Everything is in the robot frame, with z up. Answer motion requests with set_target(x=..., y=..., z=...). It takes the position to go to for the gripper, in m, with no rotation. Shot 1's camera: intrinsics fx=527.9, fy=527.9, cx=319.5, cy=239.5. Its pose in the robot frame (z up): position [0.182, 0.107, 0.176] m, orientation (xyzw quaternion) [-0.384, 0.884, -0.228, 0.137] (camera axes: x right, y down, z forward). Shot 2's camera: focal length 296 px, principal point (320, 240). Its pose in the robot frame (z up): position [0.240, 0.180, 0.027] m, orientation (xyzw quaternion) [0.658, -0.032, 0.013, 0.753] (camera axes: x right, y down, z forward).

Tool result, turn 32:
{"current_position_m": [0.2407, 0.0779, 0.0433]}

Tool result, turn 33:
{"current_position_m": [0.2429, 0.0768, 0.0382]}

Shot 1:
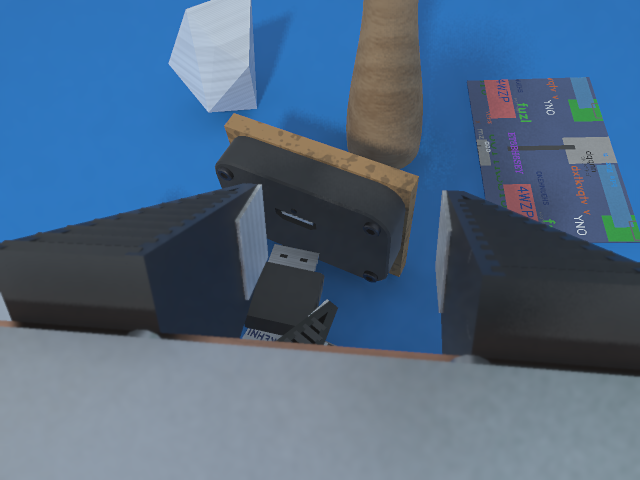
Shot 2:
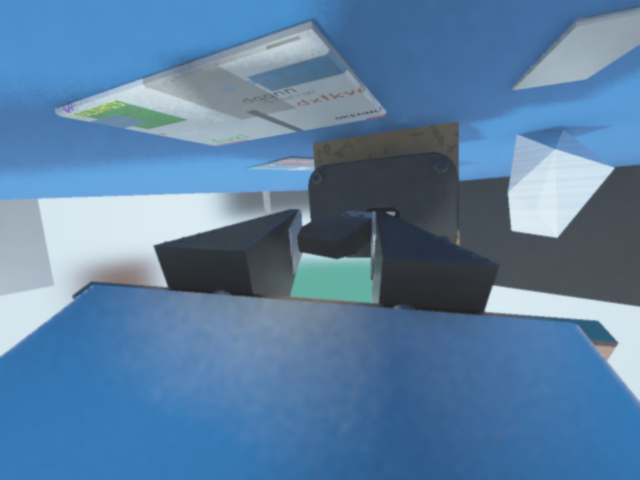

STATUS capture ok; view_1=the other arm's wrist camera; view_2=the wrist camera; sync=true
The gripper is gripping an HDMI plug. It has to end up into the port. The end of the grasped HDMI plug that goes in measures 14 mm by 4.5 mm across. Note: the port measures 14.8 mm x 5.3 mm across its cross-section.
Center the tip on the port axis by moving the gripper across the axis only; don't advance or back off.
set_target(x=0.2484, y=0.0790, z=0.0382)
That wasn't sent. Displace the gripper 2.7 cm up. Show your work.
Now at [0.2429, 0.0768, 0.0382]
Move by [0.0000, 0.0000, 0.0270]
x: 0.2429 + 0.0000 = 0.2429
y: 0.0768 + 0.0000 = 0.0768
z: 0.0382 + 0.0270 = 0.0652
So: set_target(x=0.2429, y=0.0768, z=0.0652)
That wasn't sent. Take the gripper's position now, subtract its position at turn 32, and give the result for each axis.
[0.0022, -0.0011, -0.0051]
